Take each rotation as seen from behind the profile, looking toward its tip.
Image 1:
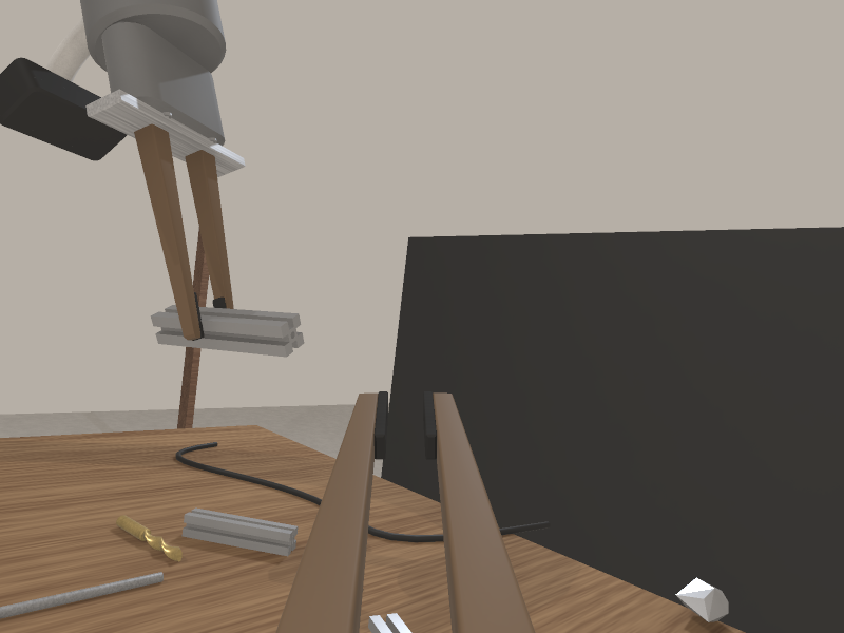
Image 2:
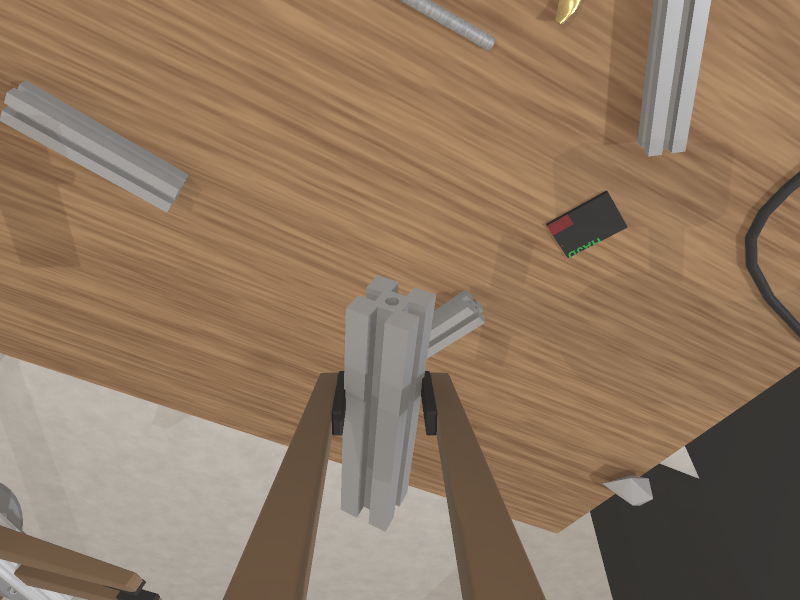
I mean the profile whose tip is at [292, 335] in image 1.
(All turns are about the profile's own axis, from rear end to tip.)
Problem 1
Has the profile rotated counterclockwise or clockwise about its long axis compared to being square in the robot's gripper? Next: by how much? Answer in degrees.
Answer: 27° clockwise
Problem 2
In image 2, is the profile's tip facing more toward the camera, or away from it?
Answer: away
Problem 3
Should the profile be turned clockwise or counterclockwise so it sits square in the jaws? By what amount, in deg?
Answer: 27° counterclockwise
